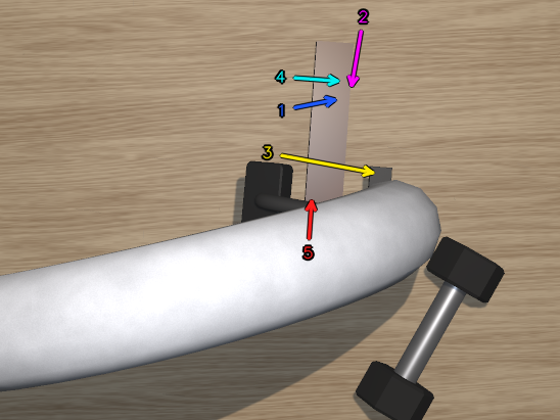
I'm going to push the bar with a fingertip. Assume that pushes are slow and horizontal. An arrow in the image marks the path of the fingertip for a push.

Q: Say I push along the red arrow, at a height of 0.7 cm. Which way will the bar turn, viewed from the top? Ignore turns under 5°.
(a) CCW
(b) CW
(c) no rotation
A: c
